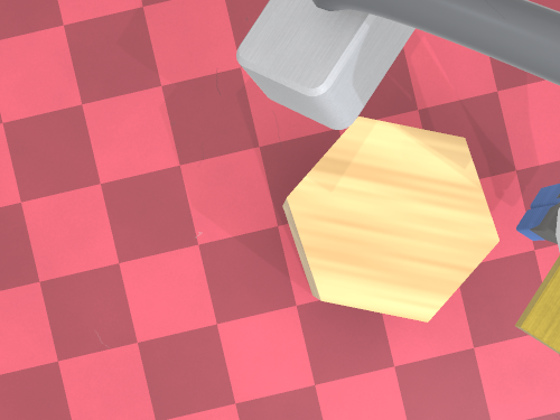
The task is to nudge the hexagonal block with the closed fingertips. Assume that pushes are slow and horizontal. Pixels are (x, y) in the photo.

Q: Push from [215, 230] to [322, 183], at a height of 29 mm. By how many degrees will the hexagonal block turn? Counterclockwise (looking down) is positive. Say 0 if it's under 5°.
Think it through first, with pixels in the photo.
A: In the photo, it goes mostly right.
The center of mass is at [383, 222].
The push's line passes above the center of mass.
Pushing right, above the center of mass, turns it clockwise.
Answer: -20
